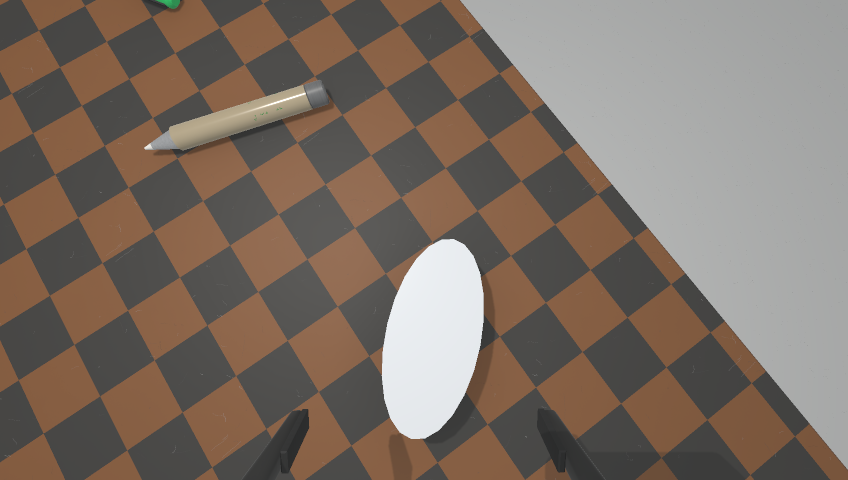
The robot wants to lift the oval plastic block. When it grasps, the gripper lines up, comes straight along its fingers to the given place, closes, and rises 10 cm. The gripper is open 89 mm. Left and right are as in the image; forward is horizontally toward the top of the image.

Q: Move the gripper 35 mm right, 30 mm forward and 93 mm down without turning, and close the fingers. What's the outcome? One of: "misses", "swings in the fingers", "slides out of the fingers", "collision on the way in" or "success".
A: collision on the way in

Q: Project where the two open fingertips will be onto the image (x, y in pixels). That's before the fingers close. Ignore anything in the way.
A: (408, 328) and (546, 328)

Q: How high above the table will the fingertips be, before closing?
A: 18 mm

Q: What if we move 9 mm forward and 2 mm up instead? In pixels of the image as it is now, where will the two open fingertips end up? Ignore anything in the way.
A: (308, 394) and (537, 393)

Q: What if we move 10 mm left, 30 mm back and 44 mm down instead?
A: (312, 459) and (494, 459)

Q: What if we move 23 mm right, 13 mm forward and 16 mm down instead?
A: (373, 377) and (576, 376)

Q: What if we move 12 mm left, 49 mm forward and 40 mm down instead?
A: (314, 295) and (485, 295)

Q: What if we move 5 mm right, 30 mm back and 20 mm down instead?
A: (330, 479) and (538, 478)

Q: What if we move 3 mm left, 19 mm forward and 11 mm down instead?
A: (312, 364) and (520, 364)
